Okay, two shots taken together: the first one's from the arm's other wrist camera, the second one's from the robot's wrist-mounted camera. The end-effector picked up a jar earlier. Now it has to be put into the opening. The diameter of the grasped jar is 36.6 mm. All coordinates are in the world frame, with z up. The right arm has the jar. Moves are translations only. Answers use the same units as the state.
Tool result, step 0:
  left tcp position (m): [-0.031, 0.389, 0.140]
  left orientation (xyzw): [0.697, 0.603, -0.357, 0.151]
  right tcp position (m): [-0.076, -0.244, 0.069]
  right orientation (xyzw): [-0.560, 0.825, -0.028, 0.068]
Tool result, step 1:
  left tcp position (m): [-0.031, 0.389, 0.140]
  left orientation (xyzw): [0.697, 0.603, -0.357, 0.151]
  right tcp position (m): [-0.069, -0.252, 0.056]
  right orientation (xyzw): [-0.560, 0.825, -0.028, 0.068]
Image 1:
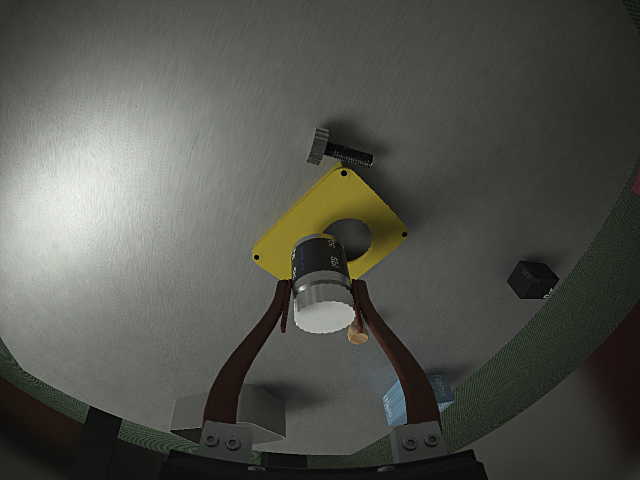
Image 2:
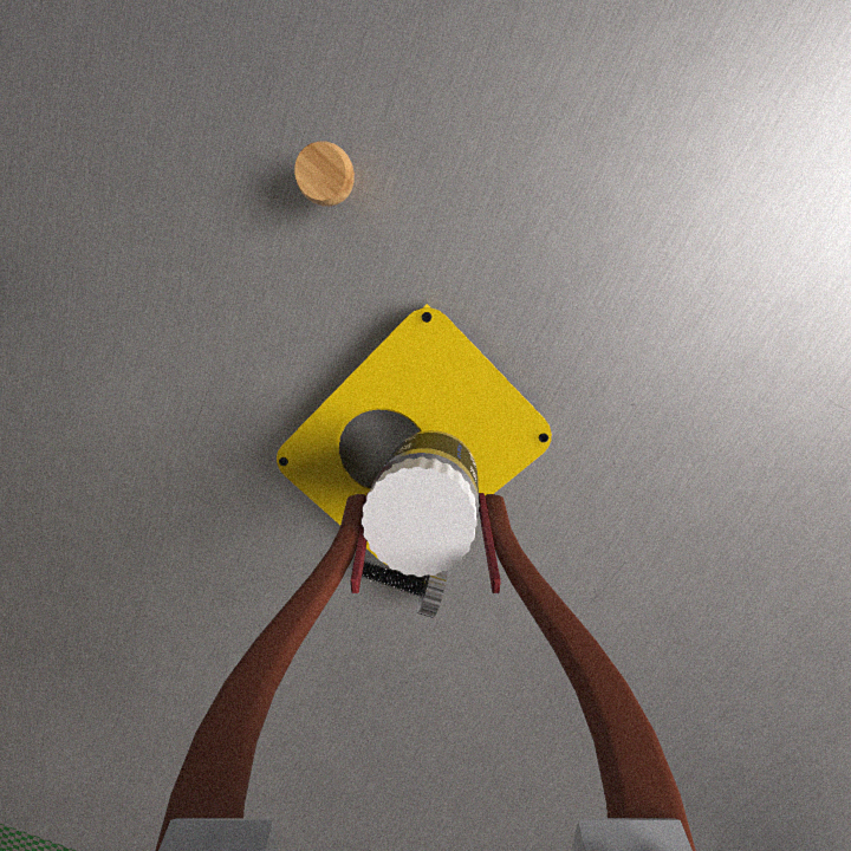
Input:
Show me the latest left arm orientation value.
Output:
[0.697, 0.603, -0.357, 0.151]
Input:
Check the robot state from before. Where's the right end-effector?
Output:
[-0.069, -0.252, 0.056]
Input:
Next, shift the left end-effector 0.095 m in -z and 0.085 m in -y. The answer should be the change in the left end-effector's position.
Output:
[0.000, -0.085, -0.095]
